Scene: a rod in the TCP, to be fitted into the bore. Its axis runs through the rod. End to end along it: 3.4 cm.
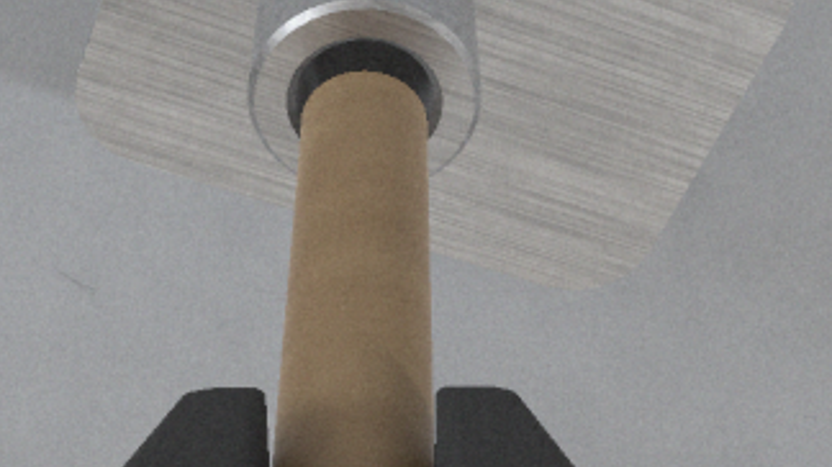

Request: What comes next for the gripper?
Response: It's lined up and straight, so guide it straight in.
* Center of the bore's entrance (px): (364, 103)
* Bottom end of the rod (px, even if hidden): (364, 116)
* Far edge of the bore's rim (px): (363, 160)
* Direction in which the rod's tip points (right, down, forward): [-0.02, -0.56, 0.83]
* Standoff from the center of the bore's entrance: 0.8 mm
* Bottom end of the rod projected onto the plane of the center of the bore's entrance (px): (364, 108)
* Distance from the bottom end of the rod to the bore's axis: 0.3 mm
